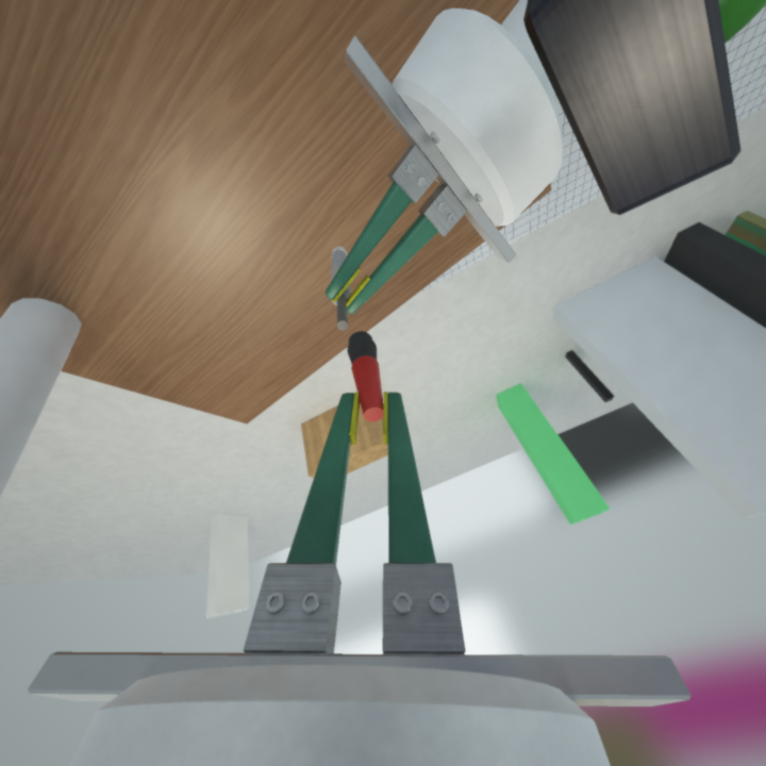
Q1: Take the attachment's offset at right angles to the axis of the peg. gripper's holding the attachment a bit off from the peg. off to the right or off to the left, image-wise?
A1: to the right
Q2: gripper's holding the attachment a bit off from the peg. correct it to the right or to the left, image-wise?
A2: to the left
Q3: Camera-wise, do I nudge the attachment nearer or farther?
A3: nearer
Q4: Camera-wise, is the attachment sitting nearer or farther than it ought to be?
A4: farther
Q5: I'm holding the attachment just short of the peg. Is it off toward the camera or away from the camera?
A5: It's off away from the camera.
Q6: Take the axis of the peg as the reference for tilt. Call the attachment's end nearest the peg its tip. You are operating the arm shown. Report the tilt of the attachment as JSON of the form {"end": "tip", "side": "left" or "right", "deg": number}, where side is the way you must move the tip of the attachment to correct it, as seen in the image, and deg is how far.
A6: {"end": "tip", "side": "right", "deg": 1.7}
